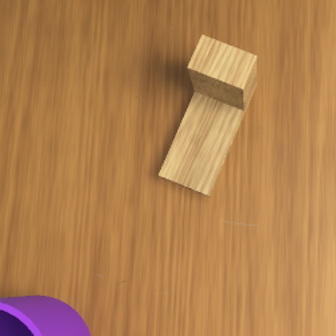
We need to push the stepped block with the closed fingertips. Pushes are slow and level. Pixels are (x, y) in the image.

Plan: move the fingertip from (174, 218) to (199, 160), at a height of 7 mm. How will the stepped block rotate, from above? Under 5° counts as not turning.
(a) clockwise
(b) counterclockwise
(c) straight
c
